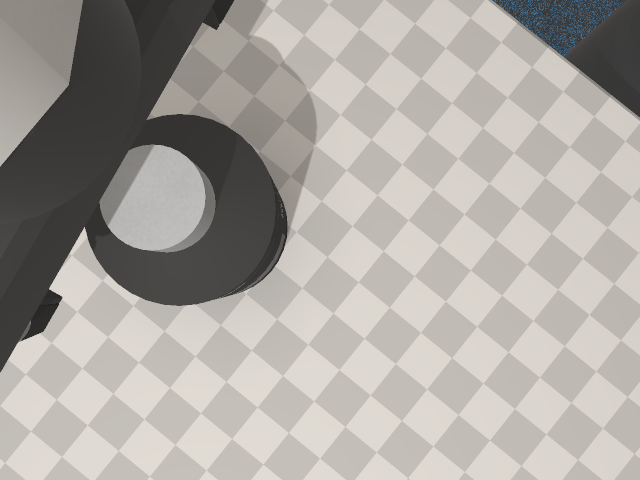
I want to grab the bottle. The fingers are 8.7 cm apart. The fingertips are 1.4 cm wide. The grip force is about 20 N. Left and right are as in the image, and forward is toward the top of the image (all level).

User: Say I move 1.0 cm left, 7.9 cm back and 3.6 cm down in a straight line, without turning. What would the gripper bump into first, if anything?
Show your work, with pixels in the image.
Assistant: Path of the gripper's tip: [119, 151] to [113, 411]
Height above the table: 12.1 cm to 8.6 cm
After 3.6 cm, a finger hits the bottle at [206, 148].
Answer: The bottle
